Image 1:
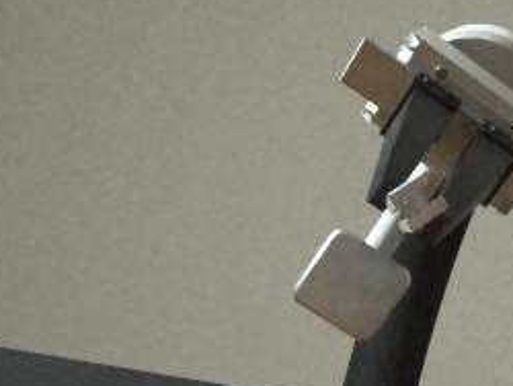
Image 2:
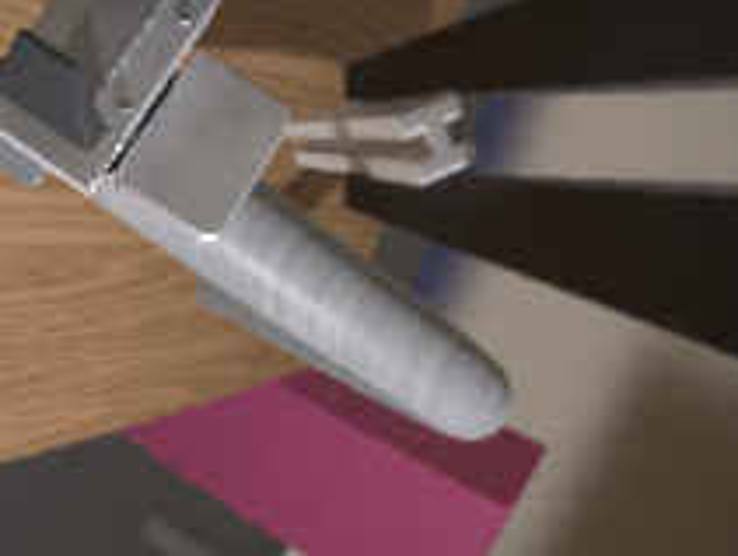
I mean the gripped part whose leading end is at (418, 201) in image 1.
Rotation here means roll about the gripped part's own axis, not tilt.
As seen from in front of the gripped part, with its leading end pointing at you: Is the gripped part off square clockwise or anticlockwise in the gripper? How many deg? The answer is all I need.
Clockwise, 21.2°
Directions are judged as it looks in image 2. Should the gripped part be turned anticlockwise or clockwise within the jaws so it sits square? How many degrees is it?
Clockwise, 21.2°
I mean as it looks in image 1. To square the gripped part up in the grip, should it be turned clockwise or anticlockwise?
Anticlockwise
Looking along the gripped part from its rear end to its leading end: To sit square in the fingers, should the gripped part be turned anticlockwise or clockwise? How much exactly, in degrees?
Clockwise, 21.2°
